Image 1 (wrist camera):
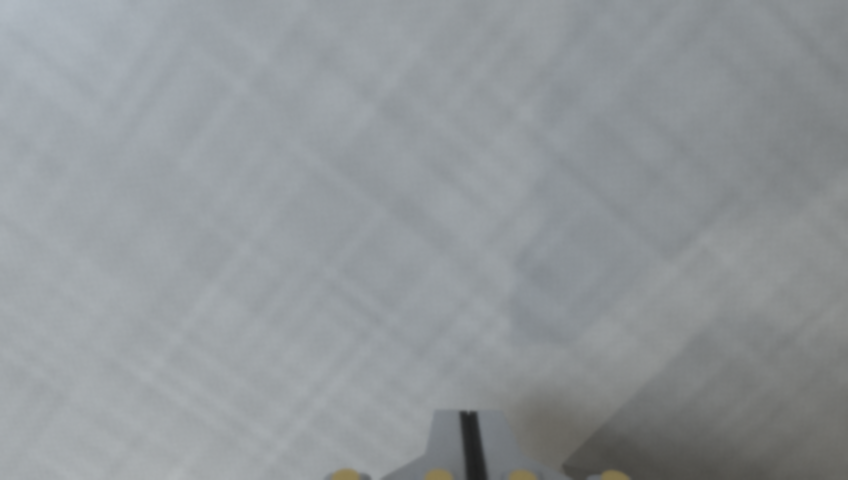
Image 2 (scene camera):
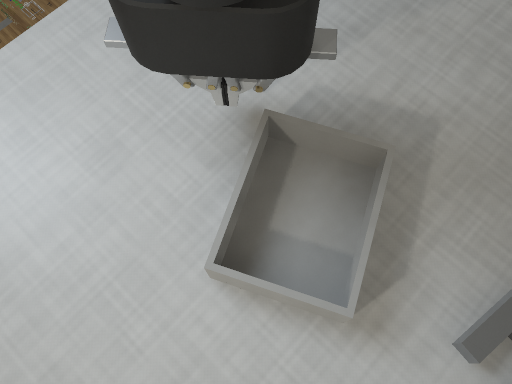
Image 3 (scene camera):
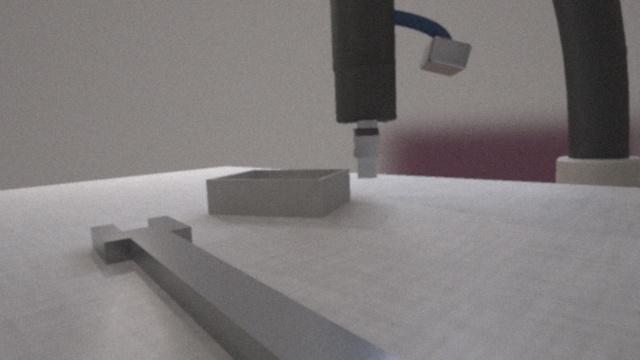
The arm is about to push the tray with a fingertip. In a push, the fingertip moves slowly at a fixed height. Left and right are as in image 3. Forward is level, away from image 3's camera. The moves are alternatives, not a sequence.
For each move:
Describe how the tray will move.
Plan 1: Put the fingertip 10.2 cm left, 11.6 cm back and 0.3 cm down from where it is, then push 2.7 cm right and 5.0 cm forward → It slides, and turns counterclockwise by about 20° (seen from above).
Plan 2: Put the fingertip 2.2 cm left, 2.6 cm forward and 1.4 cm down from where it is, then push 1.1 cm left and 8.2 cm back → It slides, and turns clockwise by about 45° (seen from above).
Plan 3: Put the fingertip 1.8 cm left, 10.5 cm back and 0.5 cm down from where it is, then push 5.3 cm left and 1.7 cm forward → It slides, and turns clockwise by about 15° (seen from above).
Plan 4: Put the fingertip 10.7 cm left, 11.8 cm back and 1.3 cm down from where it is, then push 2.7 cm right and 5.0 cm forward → It slides, and turns counterclockwise by about 15° (seen from above).
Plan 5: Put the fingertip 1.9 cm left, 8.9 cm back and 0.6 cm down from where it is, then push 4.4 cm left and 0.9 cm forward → It slides, and turns clockwise by about 10° (seen from above).
